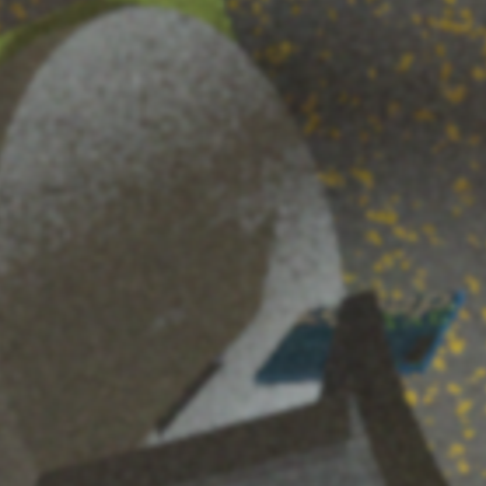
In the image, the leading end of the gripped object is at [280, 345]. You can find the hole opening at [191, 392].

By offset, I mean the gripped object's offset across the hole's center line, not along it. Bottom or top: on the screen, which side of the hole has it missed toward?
top
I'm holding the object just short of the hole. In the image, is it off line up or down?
up
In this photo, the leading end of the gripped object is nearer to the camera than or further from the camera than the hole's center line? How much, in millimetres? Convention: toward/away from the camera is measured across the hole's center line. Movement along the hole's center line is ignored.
further, 13 mm
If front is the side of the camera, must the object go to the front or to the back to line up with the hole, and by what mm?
To the front, 13 mm.
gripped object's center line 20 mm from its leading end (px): [380, 336]
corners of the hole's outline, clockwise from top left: [220, 350], [225, 363], [159, 439], [153, 425]
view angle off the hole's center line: 53.8°
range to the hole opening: 17.8 cm
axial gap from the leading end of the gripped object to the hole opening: 12 mm
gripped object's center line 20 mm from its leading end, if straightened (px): [380, 336]
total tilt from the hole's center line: 0.0°
